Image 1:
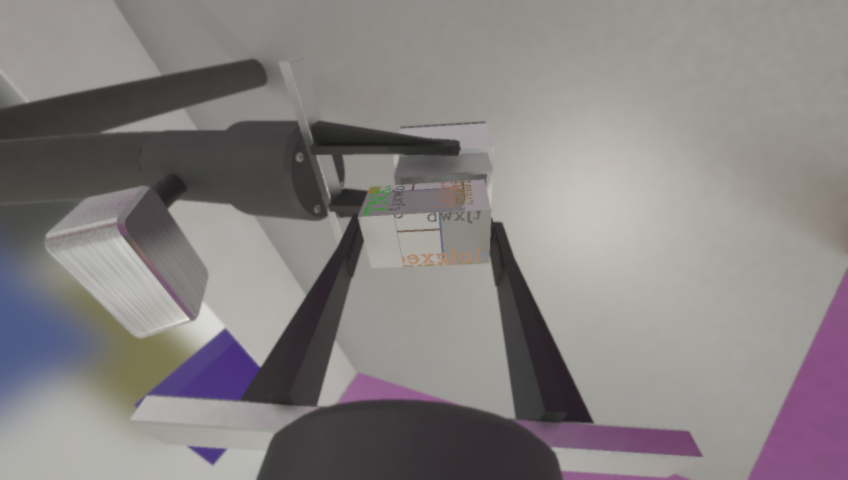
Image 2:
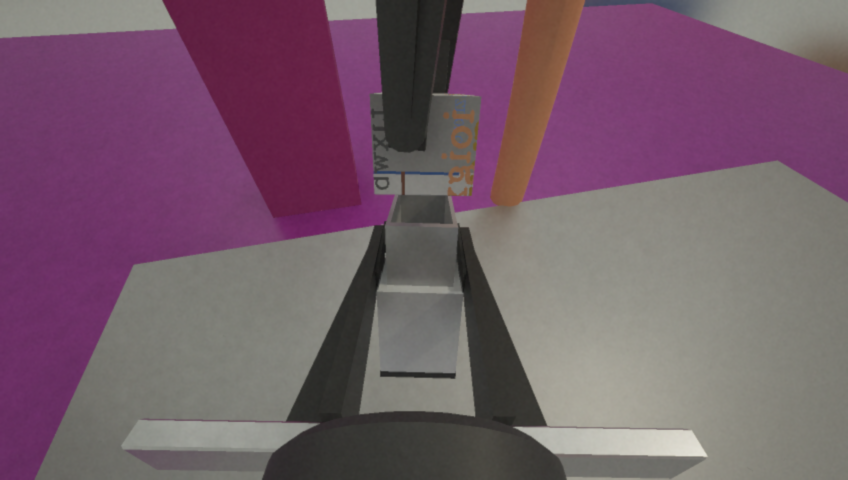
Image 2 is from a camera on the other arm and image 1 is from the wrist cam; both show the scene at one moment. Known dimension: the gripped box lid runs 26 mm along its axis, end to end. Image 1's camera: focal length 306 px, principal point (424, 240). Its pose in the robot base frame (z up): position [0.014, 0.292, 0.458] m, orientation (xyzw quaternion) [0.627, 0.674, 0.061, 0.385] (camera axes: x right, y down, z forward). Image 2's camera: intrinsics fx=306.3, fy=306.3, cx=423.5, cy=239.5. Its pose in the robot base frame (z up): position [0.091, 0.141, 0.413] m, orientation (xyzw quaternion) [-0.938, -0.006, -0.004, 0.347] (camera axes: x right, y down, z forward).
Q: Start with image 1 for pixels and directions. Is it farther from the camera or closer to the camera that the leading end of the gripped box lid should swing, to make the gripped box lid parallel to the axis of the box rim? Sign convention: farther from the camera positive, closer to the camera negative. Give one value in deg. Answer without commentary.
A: 0
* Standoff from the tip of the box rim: 13.6 mm
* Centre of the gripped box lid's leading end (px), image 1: (428, 208)
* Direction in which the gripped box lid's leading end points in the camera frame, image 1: [0.05, -0.61, 0.79]
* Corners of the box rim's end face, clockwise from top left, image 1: (393, 175), (493, 170), (490, 212), (399, 216)
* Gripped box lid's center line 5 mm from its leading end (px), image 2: (422, 159)

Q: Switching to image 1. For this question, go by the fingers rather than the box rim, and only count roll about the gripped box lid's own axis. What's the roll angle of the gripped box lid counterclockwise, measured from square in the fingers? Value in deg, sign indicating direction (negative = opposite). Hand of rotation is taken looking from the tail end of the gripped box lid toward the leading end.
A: 8
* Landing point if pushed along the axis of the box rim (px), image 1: (429, 194)
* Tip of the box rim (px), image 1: (443, 194)
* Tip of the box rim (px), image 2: (422, 202)
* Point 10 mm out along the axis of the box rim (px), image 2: (423, 177)
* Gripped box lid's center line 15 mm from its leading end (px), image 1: (427, 226)
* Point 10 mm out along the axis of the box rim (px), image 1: (443, 204)
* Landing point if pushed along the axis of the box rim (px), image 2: (421, 208)
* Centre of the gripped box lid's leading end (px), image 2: (422, 173)
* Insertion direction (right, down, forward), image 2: [-0.03, 0.90, 0.44]
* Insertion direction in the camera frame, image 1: [0.05, -0.61, 0.79]

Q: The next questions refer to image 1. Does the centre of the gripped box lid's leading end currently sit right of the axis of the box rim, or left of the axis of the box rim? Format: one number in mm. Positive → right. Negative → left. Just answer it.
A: -7.3

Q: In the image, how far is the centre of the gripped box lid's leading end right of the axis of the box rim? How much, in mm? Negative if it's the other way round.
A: -7.3

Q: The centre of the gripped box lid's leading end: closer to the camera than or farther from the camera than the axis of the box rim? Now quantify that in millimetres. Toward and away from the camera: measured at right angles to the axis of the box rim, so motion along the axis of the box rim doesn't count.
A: 0.3 mm farther
